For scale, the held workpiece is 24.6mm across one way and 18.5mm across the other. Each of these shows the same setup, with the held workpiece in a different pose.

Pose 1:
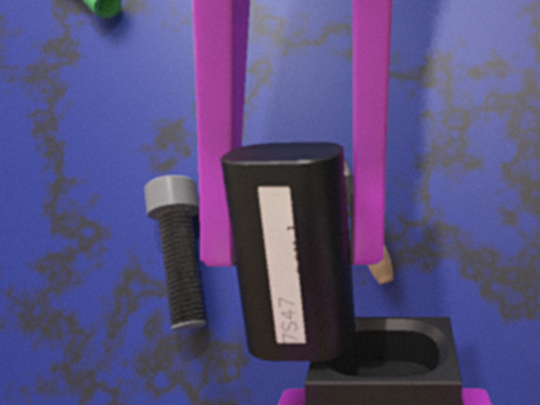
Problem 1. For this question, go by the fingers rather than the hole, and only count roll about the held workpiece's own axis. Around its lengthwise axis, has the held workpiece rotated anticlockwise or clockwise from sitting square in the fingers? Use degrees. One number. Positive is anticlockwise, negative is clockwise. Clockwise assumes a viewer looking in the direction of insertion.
-7
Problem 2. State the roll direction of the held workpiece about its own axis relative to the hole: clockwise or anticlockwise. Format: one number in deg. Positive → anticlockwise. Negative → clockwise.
-4
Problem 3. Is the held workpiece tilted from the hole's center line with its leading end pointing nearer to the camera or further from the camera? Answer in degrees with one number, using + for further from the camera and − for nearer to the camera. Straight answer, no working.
0
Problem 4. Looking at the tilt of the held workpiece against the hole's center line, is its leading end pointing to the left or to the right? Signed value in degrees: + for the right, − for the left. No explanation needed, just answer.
2
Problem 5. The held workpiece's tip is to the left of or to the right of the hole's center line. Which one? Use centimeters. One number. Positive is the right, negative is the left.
-1.90
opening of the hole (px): (384, 345)
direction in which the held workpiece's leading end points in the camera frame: [0.04, 0.95, 0.32]

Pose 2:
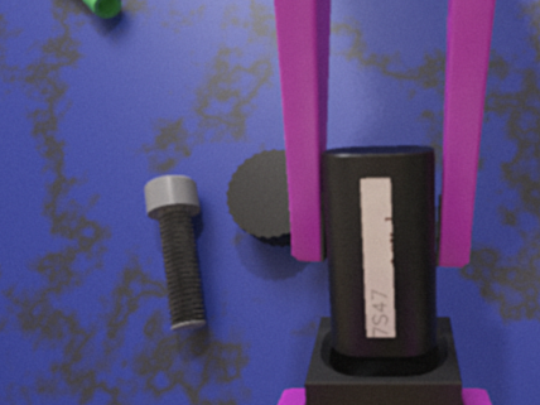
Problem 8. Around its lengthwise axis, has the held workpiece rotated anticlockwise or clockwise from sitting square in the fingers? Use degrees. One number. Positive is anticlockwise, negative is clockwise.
0
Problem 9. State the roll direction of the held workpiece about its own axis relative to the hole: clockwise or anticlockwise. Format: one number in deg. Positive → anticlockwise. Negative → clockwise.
-3
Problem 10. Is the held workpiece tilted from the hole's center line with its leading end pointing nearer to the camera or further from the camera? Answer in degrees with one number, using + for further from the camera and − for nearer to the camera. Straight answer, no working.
-7
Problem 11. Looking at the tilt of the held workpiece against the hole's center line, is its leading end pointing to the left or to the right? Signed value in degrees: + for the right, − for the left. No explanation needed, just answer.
1
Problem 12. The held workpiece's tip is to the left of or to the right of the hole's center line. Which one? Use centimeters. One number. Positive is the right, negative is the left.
0.01
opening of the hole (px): (384, 345)
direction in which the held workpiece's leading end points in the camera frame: [0.03, 0.98, 0.21]

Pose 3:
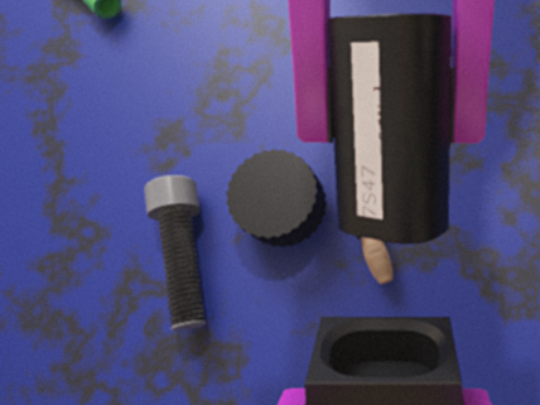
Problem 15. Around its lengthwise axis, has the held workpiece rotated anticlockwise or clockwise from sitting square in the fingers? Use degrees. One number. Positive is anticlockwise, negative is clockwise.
-31
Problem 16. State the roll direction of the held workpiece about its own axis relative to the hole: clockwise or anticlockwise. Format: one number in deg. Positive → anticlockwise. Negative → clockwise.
-31
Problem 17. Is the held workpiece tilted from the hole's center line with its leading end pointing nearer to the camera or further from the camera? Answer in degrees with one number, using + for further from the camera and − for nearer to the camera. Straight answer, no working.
-2
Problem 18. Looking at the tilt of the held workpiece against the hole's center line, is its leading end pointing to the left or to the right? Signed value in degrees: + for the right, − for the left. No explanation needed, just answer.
1
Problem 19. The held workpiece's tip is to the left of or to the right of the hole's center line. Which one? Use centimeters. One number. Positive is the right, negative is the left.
0.21
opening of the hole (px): (384, 345)
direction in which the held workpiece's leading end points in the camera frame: [0.02, 0.96, 0.28]

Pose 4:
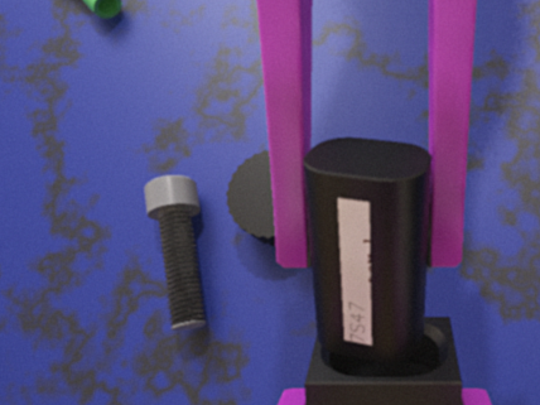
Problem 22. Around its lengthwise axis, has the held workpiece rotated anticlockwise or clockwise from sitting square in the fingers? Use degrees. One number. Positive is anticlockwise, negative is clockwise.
-15
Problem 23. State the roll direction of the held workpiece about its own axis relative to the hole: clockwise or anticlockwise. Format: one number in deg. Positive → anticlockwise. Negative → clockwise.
-15
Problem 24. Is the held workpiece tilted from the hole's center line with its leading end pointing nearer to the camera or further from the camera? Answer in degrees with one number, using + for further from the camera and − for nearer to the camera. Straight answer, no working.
10
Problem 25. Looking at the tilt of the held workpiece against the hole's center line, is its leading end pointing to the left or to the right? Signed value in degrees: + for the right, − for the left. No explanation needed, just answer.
0
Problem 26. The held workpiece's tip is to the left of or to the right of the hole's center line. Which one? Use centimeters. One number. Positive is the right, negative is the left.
-0.32
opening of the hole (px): (384, 345)
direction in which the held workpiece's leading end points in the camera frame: [-0.01, 0.88, 0.48]

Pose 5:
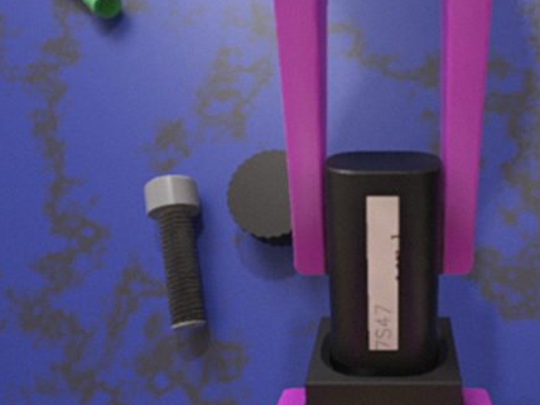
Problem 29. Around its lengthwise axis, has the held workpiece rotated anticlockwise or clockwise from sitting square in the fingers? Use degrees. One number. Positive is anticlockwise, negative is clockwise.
0
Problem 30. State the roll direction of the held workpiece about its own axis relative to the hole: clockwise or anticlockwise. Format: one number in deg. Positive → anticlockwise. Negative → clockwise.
0
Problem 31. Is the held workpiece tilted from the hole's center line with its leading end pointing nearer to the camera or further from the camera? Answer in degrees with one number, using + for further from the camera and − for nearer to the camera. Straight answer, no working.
0
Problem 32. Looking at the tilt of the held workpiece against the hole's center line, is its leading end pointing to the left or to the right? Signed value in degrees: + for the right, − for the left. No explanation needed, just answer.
0
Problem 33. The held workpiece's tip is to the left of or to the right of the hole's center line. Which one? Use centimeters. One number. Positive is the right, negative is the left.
0.00
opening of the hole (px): (384, 345)
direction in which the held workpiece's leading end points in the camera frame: [0.00, 0.95, 0.32]
